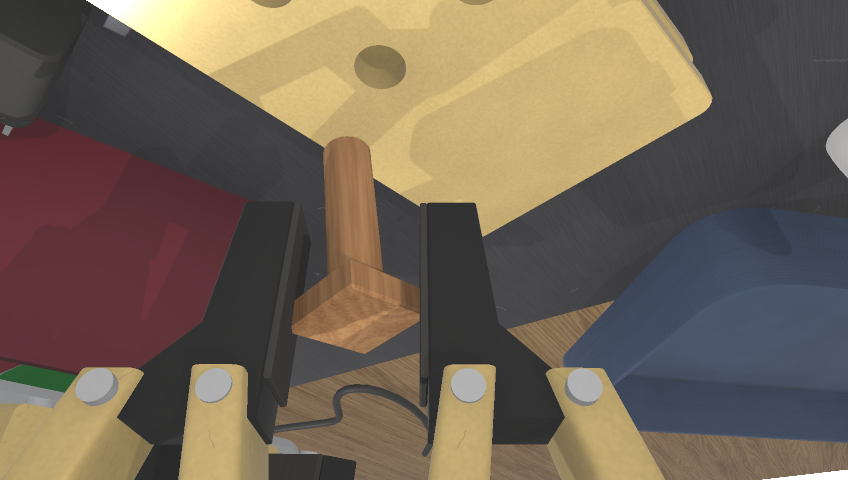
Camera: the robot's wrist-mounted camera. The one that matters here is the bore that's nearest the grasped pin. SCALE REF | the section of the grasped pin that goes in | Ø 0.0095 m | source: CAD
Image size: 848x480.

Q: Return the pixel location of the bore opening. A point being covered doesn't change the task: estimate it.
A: [380, 67]
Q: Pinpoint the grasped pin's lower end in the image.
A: [346, 151]
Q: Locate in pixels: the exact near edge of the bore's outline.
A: [382, 45]
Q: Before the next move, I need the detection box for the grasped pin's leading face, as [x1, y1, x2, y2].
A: [326, 136, 367, 166]
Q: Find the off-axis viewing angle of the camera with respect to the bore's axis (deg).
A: 36 deg
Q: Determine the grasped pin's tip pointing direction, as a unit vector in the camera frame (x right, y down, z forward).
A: [-0.13, -0.79, 0.59]
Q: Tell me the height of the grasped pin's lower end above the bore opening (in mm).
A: 27.8 mm
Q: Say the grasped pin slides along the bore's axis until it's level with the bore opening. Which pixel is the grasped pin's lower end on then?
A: [356, 67]
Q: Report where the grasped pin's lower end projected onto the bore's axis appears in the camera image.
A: [374, 152]
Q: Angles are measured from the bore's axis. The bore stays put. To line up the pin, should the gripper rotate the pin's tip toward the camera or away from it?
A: Rotate the tip 2° toward the camera.
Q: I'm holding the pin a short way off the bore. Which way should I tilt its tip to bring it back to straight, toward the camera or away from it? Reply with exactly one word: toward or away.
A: toward
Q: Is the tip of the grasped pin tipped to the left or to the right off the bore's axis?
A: left
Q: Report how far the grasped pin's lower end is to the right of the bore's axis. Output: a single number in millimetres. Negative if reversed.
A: -5.6
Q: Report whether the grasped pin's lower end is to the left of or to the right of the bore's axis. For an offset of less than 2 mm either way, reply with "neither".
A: left
